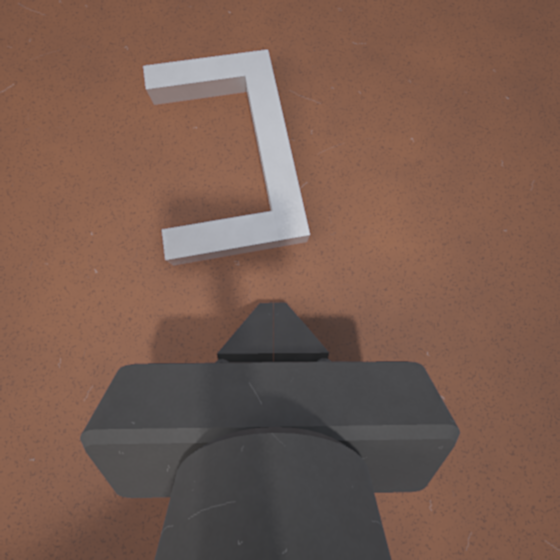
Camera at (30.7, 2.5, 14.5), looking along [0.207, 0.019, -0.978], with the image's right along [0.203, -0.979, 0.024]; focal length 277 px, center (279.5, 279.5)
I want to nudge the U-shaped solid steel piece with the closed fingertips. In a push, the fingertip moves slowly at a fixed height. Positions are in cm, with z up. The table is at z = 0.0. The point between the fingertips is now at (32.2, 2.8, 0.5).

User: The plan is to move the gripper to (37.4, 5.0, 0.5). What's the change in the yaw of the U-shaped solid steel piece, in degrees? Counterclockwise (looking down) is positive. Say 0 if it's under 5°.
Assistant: 0
